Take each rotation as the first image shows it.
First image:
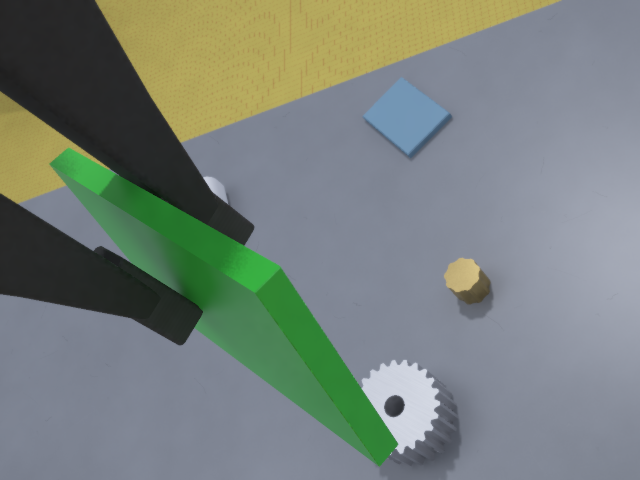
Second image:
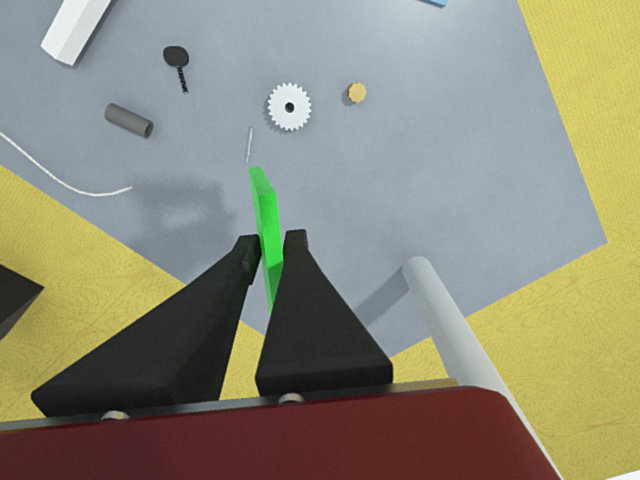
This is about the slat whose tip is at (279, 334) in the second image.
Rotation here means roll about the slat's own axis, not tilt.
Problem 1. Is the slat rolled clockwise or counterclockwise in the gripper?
Clockwise

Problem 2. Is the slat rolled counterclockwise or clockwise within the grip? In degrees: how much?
Clockwise, 14.9°
